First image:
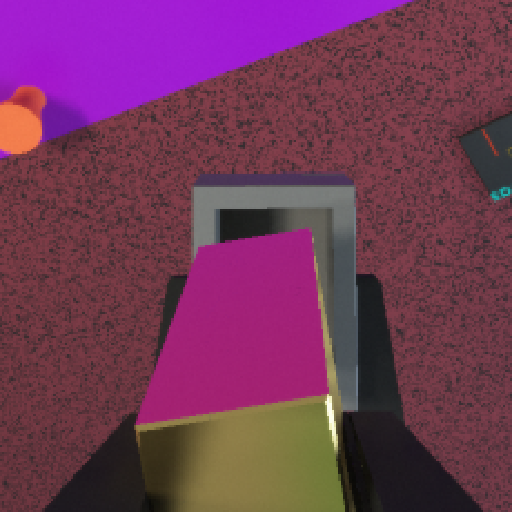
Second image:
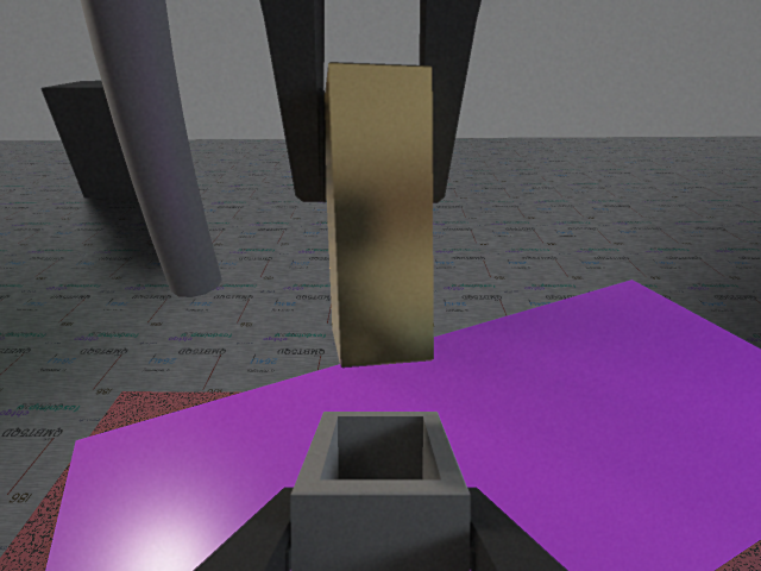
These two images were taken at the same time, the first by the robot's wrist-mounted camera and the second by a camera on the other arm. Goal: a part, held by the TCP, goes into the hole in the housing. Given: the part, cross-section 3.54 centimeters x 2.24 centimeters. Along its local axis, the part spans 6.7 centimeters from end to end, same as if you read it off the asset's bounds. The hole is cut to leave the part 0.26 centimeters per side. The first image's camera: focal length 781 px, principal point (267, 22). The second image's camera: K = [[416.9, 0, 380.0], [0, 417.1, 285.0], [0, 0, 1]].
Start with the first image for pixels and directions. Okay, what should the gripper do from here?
Swing the part's tail end 5.9° up in the image, pivoting on its leading end. Roll it 9.6° clockwise, as seen from its tail end. Move the part 2.0 mm down in the image. Then guide it straight in.
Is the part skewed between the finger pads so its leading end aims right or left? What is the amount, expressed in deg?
1.9° right
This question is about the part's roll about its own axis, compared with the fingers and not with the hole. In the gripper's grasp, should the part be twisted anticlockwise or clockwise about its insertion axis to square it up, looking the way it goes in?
Clockwise
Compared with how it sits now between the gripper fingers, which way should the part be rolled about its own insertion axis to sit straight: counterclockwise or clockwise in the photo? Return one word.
clockwise
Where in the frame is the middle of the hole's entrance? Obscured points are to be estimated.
(274, 297)
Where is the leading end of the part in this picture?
(270, 323)
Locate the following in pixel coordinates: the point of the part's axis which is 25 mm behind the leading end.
(267, 384)
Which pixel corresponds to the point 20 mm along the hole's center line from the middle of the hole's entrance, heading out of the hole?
(275, 323)
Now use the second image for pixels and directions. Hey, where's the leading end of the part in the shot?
(376, 344)
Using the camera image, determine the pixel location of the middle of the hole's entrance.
(380, 442)
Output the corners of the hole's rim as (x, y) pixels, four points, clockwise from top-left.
(337, 416), (423, 416), (441, 480), (319, 480)
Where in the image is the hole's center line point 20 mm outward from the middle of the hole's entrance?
(380, 370)
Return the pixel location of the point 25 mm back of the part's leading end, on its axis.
(373, 254)
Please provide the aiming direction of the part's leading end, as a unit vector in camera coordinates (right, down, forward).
[0.03, 0.99, 0.14]
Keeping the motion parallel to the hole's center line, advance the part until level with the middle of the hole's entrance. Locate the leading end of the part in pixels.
(376, 439)
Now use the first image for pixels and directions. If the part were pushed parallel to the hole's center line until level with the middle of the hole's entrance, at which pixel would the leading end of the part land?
(269, 288)
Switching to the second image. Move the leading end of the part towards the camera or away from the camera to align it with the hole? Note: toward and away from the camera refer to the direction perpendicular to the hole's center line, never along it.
towards
